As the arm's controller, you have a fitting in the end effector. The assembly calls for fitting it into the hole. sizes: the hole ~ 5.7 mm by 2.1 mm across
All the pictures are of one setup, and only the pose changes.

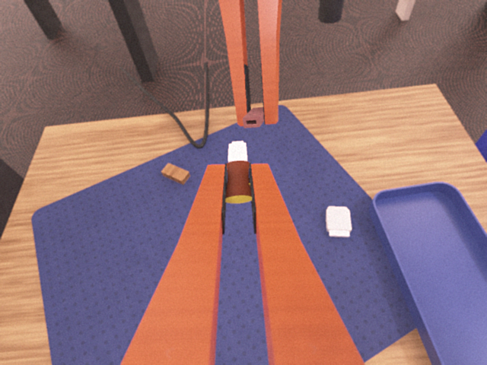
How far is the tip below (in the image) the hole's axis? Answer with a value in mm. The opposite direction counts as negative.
1.3
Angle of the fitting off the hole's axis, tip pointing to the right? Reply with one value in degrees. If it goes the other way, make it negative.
-16.4
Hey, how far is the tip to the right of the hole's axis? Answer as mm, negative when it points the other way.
0.8

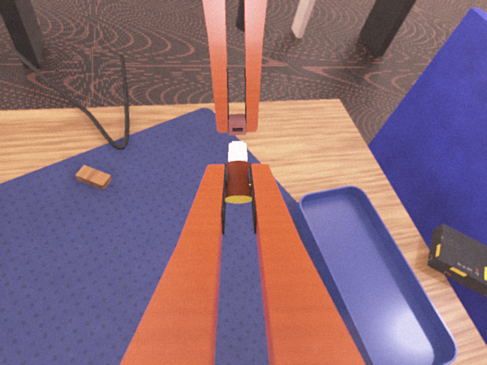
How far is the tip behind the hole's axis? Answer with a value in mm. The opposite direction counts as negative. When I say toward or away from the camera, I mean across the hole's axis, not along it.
0.0
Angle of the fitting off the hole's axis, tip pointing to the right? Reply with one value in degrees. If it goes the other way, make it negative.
0.0
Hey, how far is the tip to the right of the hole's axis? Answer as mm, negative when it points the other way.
0.0
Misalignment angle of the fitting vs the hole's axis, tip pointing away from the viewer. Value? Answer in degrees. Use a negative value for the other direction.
0.0

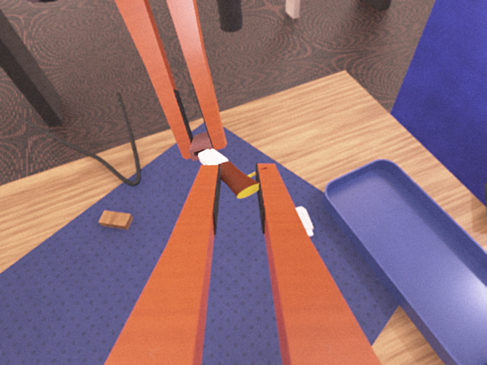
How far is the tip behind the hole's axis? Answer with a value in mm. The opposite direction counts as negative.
-1.5
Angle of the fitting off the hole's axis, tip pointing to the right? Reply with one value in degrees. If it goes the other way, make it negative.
-18.0
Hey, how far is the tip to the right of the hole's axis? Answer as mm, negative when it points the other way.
1.7
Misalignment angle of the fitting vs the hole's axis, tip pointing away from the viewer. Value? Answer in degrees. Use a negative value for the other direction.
12.8

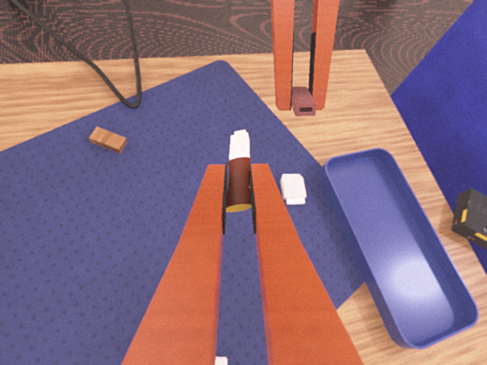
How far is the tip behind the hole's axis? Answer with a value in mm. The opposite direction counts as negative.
1.6
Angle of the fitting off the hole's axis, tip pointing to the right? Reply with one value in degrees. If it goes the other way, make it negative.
1.6
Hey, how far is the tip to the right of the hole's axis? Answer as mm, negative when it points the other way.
-31.1

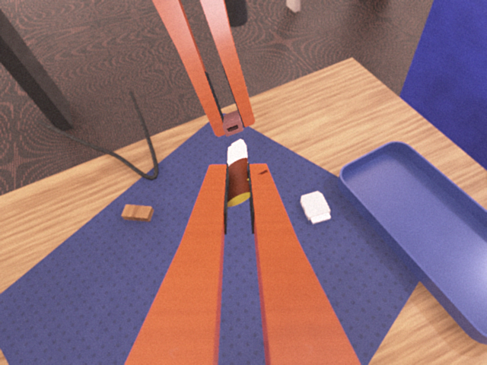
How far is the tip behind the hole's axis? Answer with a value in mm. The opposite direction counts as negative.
2.4
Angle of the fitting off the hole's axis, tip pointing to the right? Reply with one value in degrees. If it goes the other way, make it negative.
-0.3
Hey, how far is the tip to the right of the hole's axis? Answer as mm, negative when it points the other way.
2.0
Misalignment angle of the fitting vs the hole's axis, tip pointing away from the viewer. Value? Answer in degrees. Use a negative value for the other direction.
0.1

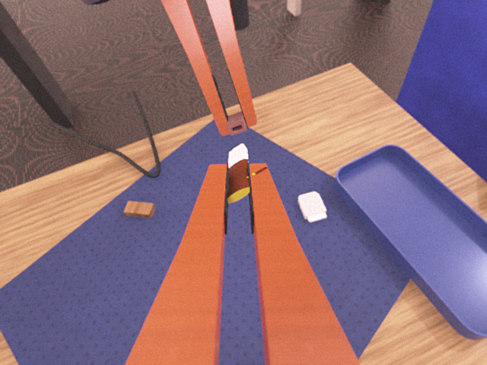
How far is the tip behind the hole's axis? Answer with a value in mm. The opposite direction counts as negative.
1.1
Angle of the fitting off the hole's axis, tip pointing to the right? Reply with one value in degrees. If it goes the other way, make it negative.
0.3
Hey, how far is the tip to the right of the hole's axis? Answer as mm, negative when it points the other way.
0.3
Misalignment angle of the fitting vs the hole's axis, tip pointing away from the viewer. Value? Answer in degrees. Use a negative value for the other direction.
3.9

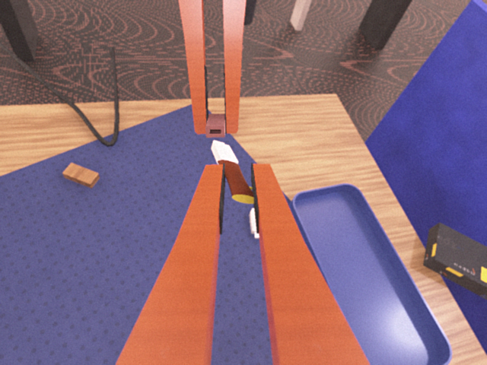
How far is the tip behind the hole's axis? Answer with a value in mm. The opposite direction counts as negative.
1.6
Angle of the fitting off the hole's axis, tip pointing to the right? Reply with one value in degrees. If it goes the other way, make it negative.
-11.5
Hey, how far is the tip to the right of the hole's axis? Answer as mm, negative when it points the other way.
2.3
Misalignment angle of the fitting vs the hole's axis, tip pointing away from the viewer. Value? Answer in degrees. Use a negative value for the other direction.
2.8

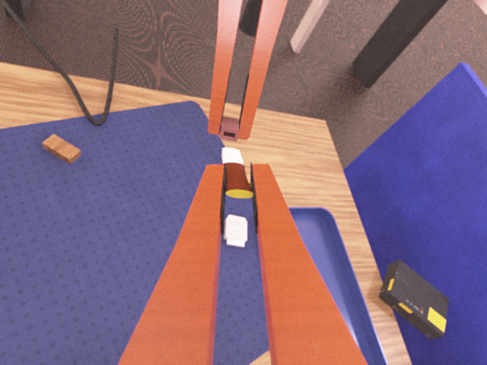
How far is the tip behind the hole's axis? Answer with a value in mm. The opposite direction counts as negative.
3.0
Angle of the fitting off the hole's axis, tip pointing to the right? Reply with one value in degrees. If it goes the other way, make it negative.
-4.1
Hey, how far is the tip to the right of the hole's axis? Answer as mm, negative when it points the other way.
0.6
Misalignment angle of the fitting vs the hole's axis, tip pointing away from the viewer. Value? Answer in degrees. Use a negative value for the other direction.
5.6
